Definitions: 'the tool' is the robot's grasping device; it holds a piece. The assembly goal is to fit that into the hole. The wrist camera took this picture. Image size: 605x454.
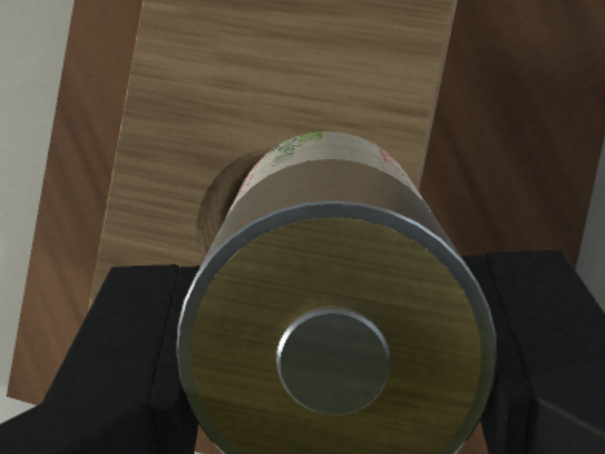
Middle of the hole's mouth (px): (279, 233)
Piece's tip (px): (326, 222)
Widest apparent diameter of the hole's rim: 163 px
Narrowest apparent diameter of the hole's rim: 159 px
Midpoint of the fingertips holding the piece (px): (329, 295)
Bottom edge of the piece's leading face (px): (325, 309)
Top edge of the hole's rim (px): (279, 152)
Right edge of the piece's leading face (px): (419, 220)
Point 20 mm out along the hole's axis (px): (252, 242)
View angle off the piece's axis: 13°
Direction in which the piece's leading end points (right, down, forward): [0.12, -0.19, 0.97]

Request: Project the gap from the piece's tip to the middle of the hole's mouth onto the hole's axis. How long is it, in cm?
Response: Hard to tell when looking along the axis: about 0.80 to 2.20 cm. A look from the side would help.
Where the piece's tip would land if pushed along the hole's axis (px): (338, 217)

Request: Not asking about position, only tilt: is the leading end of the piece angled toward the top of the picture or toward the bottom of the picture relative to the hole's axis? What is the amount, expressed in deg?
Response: Up, 10°

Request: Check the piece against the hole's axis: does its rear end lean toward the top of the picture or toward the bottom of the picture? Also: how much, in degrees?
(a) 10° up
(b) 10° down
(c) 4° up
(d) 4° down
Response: b

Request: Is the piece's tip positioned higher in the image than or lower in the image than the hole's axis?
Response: Higher

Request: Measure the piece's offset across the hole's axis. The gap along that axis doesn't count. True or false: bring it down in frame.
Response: True
